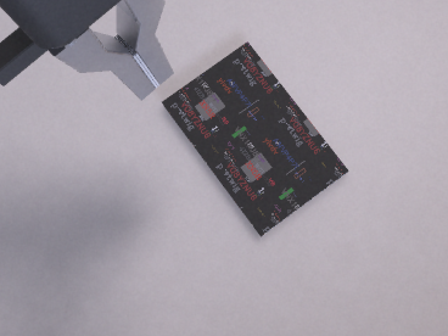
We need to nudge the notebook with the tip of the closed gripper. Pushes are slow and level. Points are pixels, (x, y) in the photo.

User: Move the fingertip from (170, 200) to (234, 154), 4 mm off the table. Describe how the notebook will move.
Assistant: It slides along with almost no turn.

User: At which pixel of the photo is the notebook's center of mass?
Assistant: (254, 137)

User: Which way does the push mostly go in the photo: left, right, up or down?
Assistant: right
